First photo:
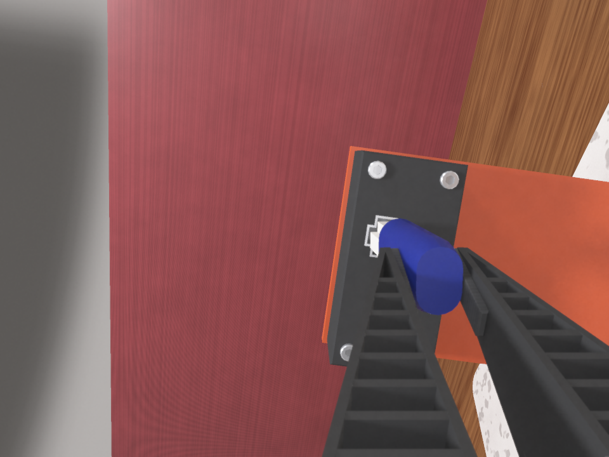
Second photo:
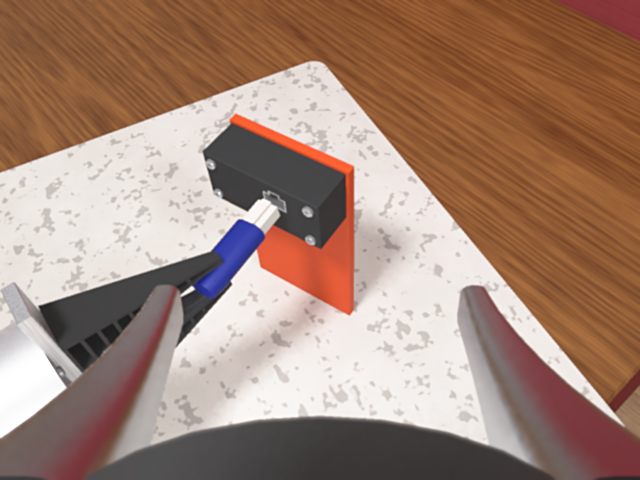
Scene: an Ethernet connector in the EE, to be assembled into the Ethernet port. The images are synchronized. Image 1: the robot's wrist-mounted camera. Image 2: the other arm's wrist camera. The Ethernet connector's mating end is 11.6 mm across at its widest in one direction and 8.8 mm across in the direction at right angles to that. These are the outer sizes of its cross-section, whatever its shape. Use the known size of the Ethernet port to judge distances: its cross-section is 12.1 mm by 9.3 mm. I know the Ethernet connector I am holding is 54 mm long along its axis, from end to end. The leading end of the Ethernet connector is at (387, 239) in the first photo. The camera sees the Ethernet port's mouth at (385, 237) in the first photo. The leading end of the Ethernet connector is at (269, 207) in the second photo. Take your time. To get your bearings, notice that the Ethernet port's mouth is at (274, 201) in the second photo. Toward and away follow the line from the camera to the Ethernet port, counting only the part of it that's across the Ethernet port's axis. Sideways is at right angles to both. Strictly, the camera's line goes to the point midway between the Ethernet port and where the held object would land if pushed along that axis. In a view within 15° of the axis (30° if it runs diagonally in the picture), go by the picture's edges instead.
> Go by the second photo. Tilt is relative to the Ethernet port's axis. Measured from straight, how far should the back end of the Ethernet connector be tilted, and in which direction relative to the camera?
3°, toward the camera

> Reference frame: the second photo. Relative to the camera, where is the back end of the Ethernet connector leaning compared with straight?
Away from the camera

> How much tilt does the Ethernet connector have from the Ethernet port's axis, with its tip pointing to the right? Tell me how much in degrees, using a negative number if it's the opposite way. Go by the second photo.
-1

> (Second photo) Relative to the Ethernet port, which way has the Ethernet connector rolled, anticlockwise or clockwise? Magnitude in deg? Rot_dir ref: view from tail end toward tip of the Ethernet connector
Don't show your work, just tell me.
Anticlockwise, 8°

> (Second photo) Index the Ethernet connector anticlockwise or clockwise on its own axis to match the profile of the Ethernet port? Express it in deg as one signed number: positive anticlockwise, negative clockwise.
-8
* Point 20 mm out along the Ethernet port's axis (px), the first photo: (396, 248)
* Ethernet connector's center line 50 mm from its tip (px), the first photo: (433, 276)
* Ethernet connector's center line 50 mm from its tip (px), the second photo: (207, 282)
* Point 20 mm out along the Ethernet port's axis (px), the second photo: (250, 228)
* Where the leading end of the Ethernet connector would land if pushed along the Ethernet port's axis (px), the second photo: (274, 201)
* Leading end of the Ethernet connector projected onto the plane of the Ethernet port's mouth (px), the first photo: (385, 237)
